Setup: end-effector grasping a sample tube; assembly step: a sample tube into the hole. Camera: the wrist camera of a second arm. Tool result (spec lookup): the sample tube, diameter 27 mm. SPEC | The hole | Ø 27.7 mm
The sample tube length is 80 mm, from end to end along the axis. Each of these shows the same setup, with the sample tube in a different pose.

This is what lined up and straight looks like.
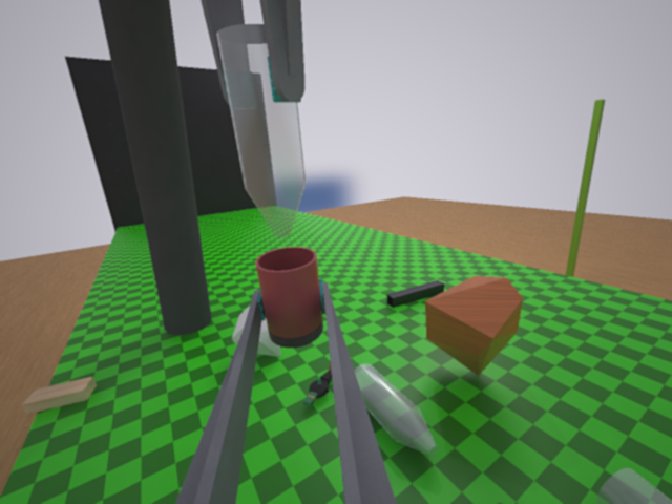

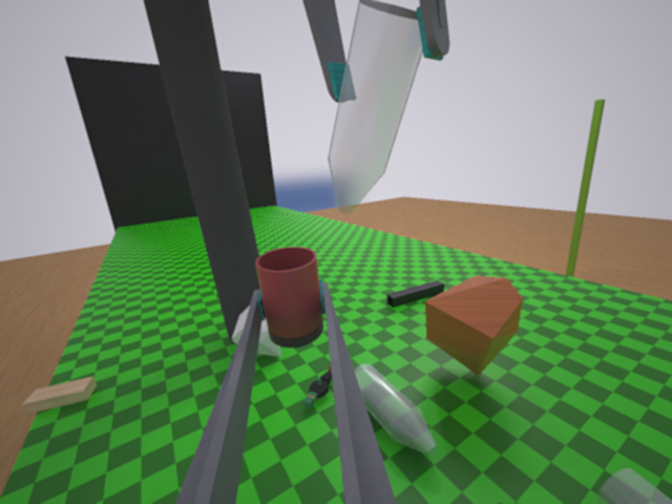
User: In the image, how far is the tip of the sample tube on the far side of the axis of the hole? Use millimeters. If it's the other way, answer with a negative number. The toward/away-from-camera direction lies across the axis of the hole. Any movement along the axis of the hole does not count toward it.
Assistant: 8.1

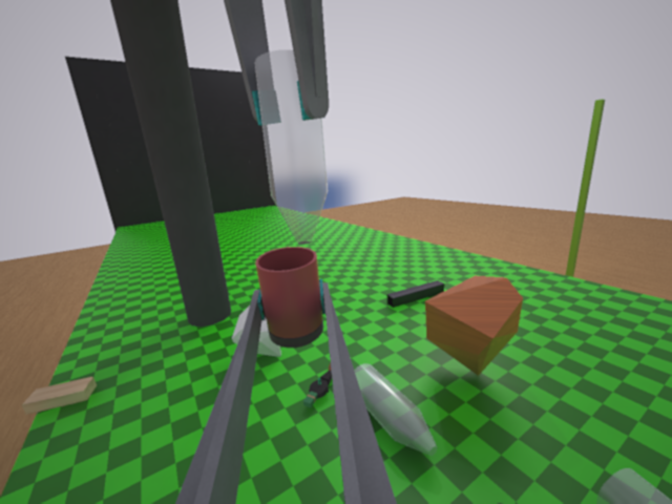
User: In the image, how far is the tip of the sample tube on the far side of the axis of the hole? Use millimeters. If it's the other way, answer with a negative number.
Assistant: 1.5

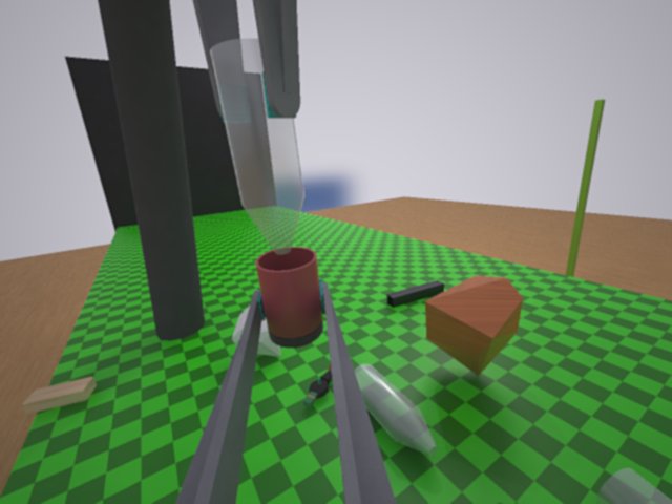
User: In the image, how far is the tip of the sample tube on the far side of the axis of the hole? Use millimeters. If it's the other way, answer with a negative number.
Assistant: -8.4

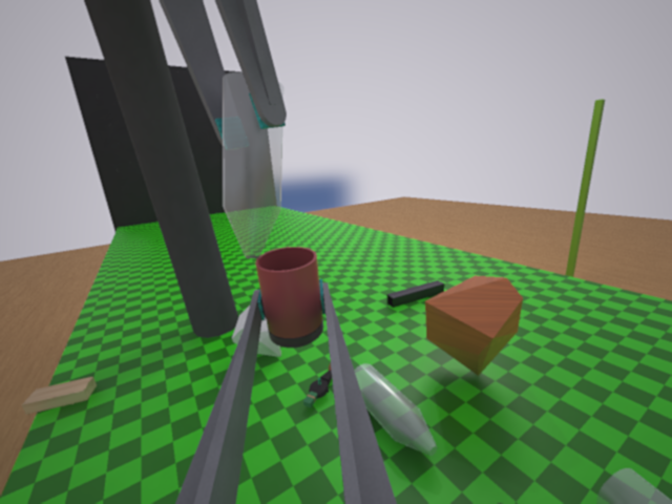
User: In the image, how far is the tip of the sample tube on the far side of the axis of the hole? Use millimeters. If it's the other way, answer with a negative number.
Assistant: 5.8

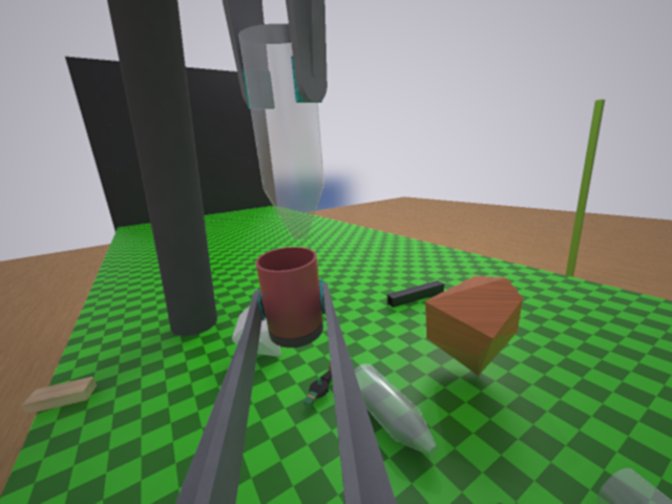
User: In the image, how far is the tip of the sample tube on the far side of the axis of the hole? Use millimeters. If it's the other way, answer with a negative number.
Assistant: -2.8

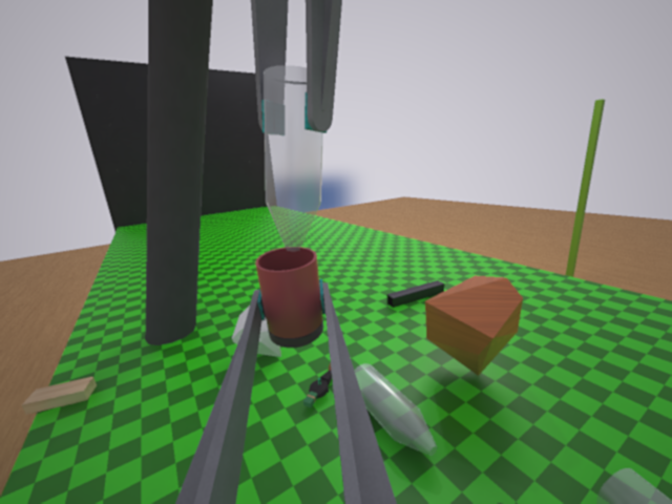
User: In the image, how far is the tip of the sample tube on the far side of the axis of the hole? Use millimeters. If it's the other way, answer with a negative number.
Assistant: 6.1

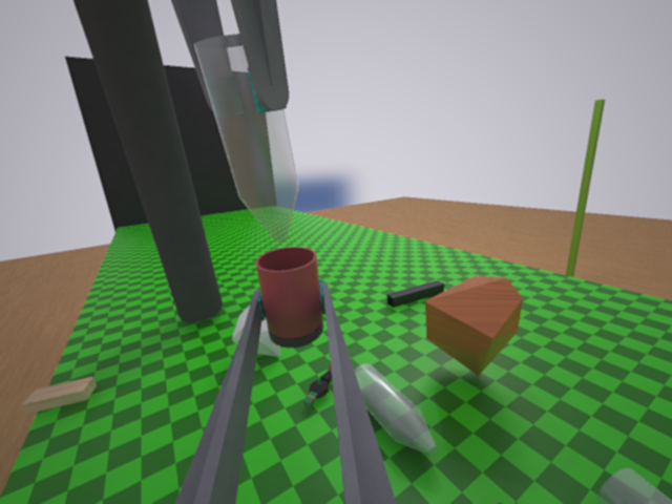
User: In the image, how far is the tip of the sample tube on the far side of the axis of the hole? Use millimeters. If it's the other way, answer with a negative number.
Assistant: 2.6
